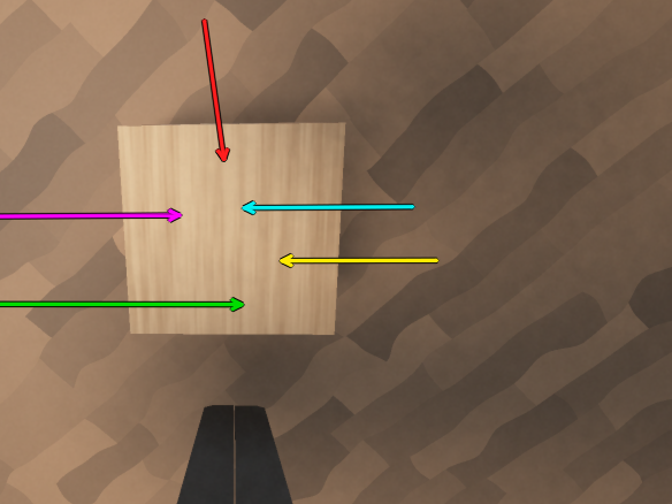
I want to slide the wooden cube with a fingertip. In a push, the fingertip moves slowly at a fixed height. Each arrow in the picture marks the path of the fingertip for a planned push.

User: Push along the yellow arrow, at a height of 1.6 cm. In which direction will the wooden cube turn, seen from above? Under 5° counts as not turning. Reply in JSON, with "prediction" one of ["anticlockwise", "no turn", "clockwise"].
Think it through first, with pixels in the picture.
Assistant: The push goes from (436, 260) to (282, 260).
In the picture, it goes mostly left.
The center of mass is at (231, 214).
The push's line passes below the center of mass.
Pushing left, below the center of mass, turns it clockwise.
Answer: {"prediction": "clockwise"}
